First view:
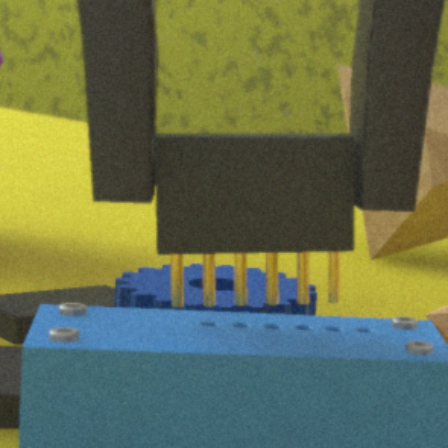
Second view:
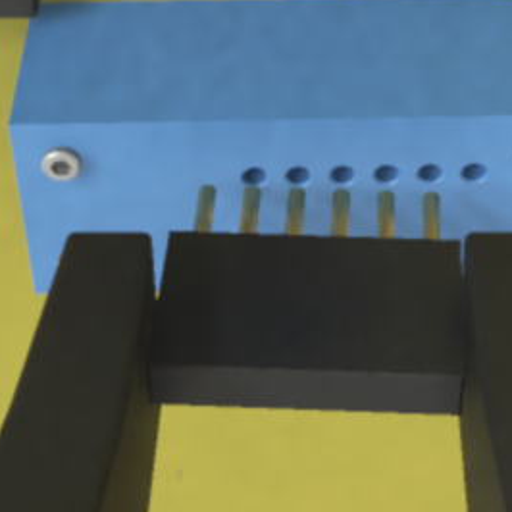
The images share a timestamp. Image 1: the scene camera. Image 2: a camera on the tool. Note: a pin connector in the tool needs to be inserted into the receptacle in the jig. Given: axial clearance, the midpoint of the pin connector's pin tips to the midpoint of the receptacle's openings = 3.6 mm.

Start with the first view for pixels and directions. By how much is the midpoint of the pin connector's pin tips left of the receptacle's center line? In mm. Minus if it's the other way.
+5
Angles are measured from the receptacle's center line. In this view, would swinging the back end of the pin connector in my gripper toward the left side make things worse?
Yes
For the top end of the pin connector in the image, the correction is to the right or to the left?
right
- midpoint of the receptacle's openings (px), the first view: [288, 327]
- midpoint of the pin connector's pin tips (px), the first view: [256, 303]
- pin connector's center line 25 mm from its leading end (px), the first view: [255, 153]
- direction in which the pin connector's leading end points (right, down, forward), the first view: [-0.02, 0.98, 0.19]
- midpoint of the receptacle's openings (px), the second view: [364, 175]
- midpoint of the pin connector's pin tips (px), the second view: [319, 194]
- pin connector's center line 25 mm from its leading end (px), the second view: [306, 368]
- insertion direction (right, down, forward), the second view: [-0.03, -0.59, 0.81]
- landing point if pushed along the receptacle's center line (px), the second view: [318, 172]
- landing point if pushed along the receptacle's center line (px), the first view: [255, 324]
